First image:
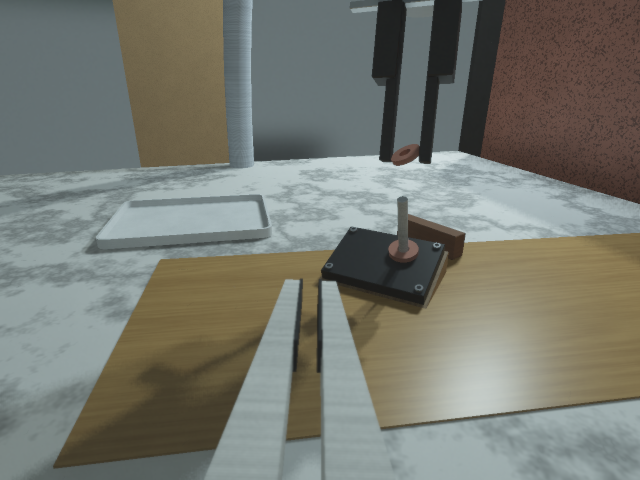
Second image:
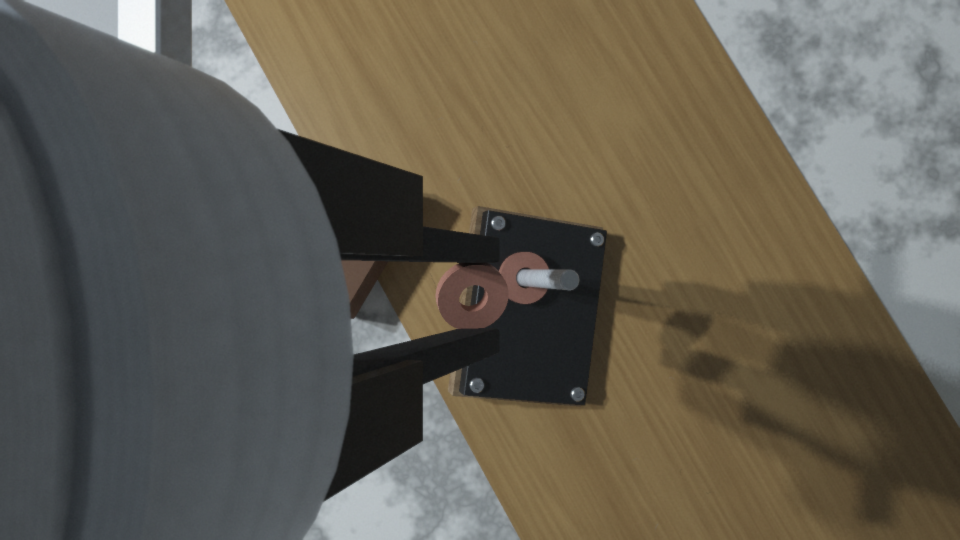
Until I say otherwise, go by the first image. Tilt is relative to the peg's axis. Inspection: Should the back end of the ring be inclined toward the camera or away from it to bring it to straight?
The back end should be inclined 4° toward the camera.
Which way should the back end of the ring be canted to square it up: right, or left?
It should be canted right.
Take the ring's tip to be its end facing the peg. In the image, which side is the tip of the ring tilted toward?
Right
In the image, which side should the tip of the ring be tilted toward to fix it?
Left
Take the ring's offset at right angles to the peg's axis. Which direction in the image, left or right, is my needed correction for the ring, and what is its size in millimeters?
Left, 4.0 mm
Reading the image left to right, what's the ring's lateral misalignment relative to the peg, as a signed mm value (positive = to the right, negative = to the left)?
+4.0 mm
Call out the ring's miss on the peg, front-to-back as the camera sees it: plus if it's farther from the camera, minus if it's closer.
+42.5 mm
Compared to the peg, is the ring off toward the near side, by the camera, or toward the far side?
Toward the far side, 42.5 mm.
